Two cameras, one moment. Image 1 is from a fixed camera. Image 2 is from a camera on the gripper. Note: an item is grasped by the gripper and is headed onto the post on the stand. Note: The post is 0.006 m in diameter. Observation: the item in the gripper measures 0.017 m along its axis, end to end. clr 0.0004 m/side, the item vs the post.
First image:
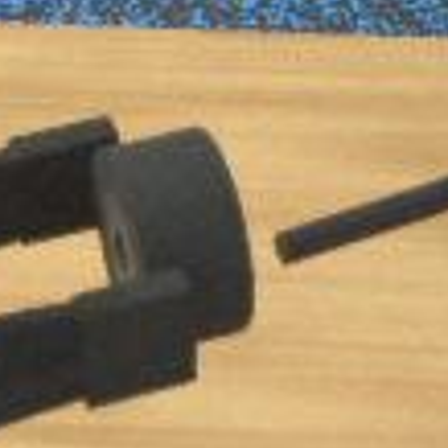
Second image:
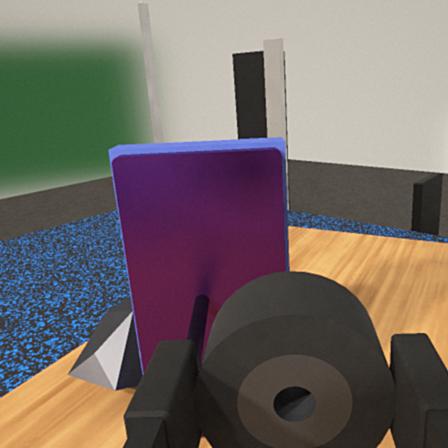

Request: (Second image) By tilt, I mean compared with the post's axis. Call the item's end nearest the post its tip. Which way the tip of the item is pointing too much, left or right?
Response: It points too much to the right.

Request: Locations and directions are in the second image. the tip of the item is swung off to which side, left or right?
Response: right

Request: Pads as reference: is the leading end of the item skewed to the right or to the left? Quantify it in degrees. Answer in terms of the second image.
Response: 0.0 degrees

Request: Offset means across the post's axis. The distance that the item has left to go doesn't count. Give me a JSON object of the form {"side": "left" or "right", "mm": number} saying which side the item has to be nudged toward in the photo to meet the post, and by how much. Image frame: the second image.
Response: {"side": "left", "mm": 24.2}

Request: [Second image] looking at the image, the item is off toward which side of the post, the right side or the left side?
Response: the right side

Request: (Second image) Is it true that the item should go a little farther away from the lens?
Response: Yes

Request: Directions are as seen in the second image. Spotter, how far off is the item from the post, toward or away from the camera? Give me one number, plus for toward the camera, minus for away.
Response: +37.2 mm
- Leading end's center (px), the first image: [223, 227]
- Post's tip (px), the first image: [280, 249]
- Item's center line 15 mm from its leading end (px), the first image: [131, 250]
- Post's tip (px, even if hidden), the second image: [181, 422]
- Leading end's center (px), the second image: [292, 345]
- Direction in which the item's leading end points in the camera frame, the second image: [0.00, -0.29, 0.96]
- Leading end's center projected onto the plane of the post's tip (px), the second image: [282, 294]
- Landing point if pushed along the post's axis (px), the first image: [349, 186]
